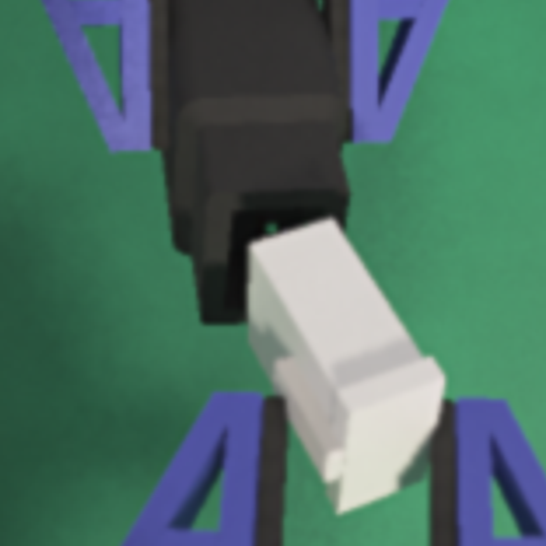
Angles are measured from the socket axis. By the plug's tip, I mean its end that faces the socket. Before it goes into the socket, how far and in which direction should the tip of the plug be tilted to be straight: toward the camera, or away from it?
3° away from the camera

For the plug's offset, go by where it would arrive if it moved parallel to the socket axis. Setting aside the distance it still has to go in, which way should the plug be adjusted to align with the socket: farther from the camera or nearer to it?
Farther

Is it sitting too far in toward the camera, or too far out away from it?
Too far in toward the camera

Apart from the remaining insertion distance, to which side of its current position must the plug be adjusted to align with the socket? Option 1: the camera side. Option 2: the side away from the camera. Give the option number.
2

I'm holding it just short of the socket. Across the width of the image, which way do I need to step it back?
To the left.

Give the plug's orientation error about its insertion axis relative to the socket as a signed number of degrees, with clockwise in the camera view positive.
-3°

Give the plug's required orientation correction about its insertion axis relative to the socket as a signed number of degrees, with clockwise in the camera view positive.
3°

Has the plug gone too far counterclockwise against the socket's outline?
Yes

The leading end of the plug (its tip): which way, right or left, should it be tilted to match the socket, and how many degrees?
Right, 16°

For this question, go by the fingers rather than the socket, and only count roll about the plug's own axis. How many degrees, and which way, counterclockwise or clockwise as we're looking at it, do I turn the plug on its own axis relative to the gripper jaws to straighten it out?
4 degrees counterclockwise
